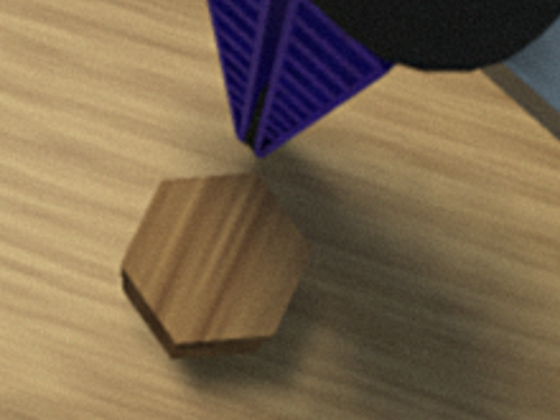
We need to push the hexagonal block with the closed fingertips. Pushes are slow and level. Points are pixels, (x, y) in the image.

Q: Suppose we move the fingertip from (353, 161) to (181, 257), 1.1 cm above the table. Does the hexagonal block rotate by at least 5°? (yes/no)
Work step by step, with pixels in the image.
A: In the image, it goes mostly left.
The center of mass is at (211, 271). Projected to the push's height, it's at (209, 275).
The push's line passes above the center of mass.
Pushing left, above the center of mass, turns it counterclockwise.
Answer: yes
